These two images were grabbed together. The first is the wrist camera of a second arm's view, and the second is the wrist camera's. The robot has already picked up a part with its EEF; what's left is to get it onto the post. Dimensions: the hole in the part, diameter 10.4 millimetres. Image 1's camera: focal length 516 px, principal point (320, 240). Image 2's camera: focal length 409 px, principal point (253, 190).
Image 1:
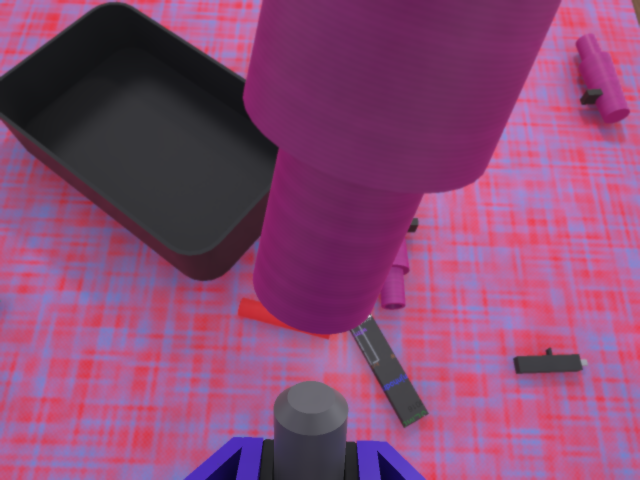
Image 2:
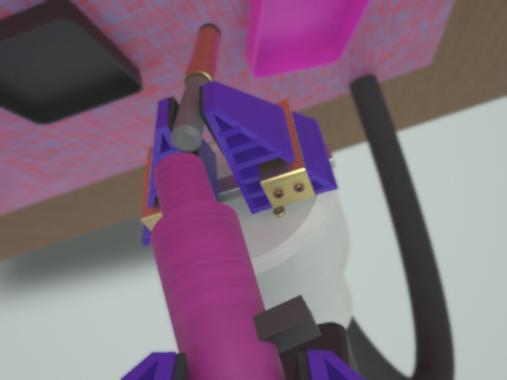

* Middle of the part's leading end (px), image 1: (314, 286)
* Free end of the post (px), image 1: (311, 396)
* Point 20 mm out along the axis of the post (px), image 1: (315, 262)
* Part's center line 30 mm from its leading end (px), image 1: (393, 39)
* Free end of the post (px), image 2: (185, 141)
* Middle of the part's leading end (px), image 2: (179, 171)
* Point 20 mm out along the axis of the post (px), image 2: (177, 176)
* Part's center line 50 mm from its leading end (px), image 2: (222, 330)
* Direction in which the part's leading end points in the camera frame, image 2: [-0.30, -0.71, 0.64]
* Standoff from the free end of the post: 16.9 mm
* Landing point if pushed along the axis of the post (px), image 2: (185, 142)
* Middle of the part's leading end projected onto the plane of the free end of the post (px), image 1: (310, 397)
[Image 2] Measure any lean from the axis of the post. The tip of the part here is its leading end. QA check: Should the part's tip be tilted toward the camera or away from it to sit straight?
The tip should be tilted 6° away from the camera.
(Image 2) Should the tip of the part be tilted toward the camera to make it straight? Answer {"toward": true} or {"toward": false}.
{"toward": false}
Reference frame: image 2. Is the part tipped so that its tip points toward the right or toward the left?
Its tip points toward the left.
